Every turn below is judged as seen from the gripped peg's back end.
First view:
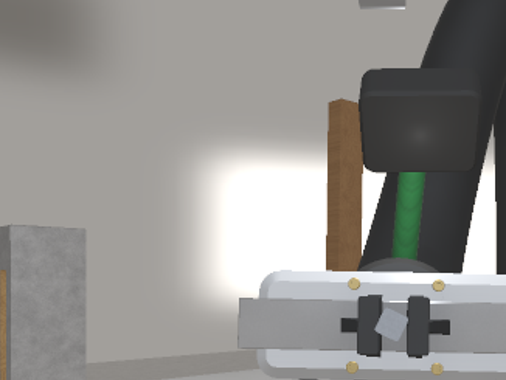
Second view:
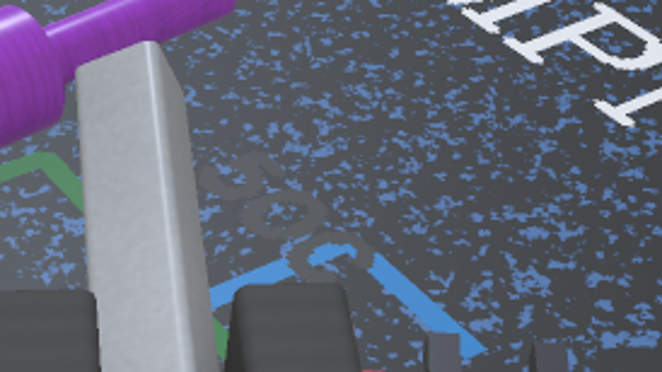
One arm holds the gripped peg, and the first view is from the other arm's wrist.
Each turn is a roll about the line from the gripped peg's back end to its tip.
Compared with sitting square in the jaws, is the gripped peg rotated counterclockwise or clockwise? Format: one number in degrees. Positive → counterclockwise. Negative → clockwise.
24
